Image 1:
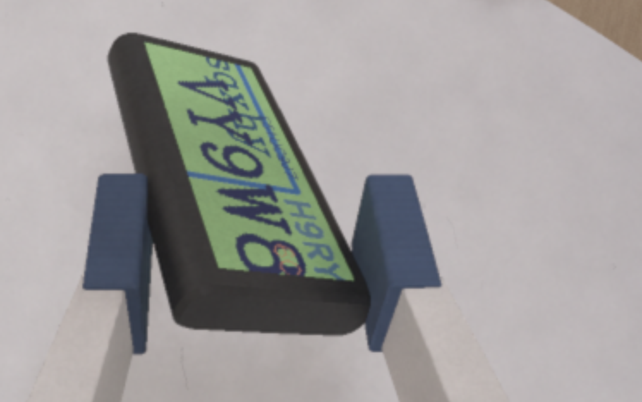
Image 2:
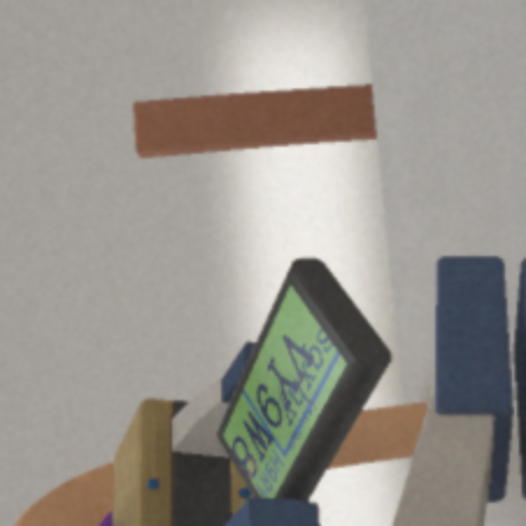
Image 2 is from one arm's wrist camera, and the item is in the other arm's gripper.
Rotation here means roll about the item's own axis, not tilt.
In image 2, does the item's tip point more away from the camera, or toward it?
toward
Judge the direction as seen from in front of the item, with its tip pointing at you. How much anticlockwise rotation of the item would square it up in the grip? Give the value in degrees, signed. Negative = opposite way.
-24.6
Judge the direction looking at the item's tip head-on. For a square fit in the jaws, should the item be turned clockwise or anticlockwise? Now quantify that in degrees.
clockwise, 24.6°
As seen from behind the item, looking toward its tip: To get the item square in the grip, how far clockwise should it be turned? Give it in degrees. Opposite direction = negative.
-24.6
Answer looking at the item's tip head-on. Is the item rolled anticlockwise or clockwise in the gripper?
anticlockwise
